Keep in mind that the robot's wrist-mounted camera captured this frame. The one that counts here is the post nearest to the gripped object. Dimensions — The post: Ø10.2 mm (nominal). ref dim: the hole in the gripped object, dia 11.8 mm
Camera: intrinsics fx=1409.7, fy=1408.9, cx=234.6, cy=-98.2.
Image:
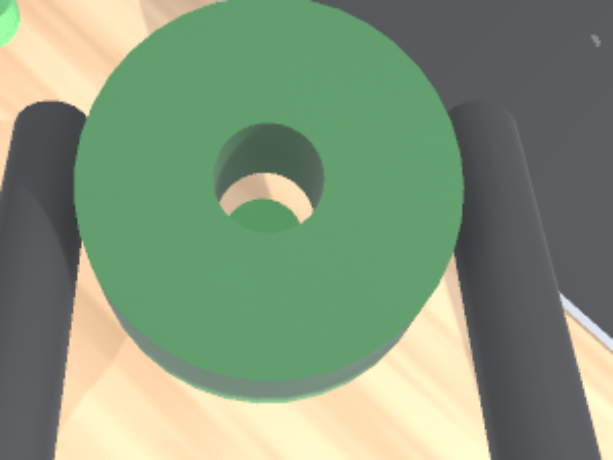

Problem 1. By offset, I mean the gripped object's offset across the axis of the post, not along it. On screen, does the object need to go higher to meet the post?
No
